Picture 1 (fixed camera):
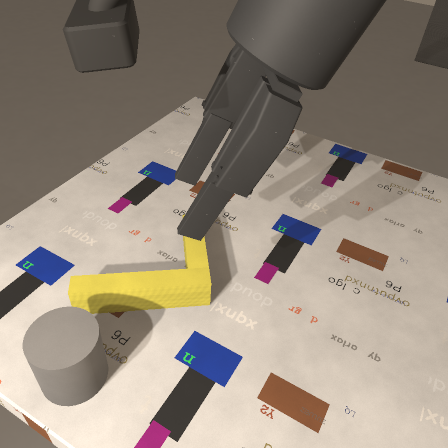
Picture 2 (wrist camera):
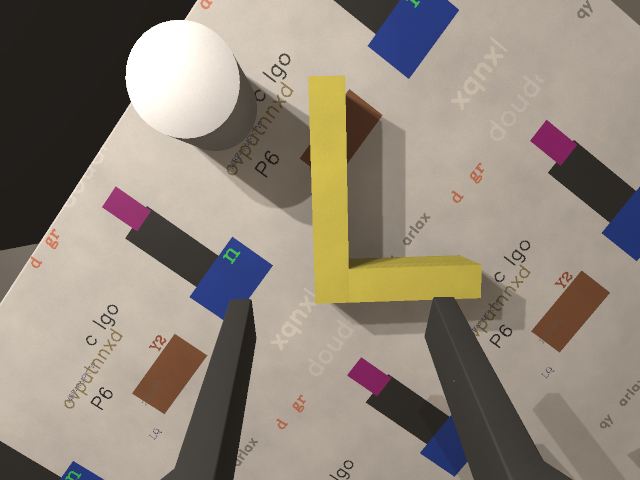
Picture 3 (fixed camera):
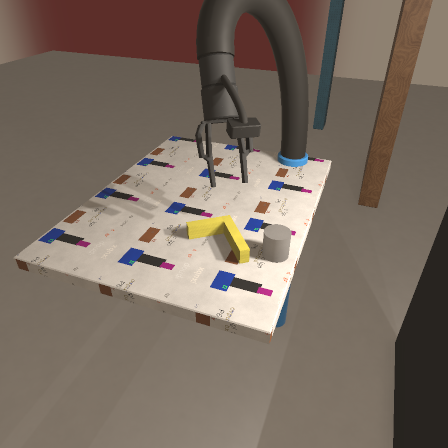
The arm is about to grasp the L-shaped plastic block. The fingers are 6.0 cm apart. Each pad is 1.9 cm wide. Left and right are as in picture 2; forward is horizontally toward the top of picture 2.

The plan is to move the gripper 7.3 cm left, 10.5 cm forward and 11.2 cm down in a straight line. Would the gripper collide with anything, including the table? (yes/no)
yes
